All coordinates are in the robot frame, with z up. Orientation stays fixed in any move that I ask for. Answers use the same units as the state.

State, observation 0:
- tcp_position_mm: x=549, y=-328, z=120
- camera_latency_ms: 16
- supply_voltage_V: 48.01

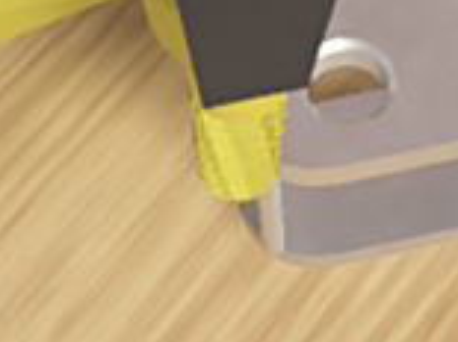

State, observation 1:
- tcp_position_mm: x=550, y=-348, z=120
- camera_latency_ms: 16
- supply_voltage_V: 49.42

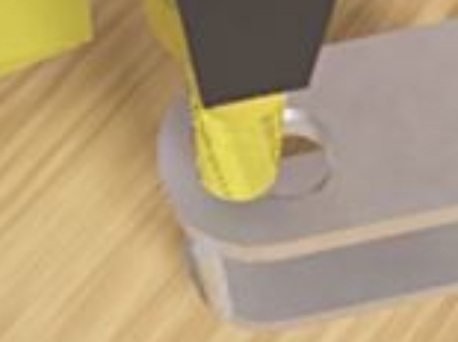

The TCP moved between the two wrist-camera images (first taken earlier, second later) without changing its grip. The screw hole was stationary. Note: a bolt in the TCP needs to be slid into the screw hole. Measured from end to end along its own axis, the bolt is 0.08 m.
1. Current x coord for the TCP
550
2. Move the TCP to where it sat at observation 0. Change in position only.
x=-1, y=20, z=0
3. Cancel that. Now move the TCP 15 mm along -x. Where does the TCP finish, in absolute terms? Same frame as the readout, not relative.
x=535, y=-348, z=120
